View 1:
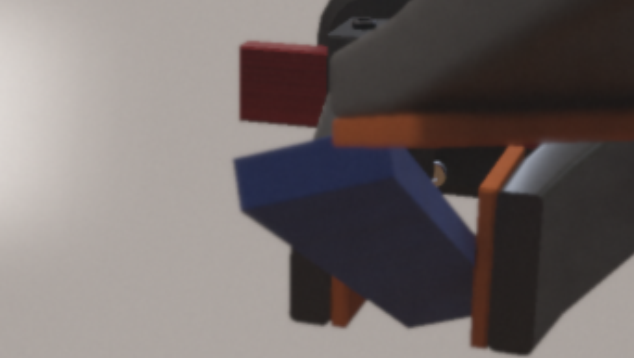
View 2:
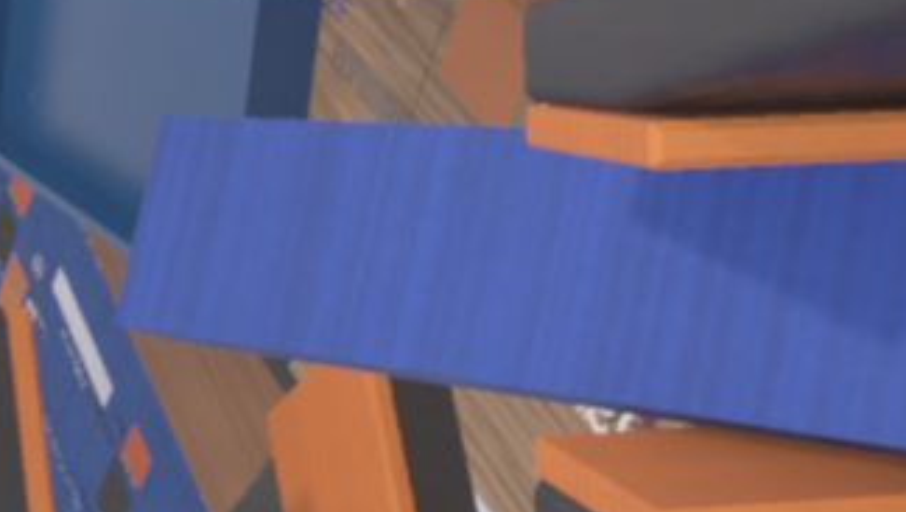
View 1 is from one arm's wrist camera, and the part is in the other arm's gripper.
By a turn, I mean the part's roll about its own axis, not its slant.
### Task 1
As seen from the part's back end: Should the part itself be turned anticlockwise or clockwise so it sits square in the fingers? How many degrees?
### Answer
Anticlockwise, 19 degrees

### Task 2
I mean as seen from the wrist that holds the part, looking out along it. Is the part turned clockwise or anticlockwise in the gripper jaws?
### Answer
Clockwise

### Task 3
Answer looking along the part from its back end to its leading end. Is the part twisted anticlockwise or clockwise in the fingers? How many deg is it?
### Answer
Clockwise, 19 degrees
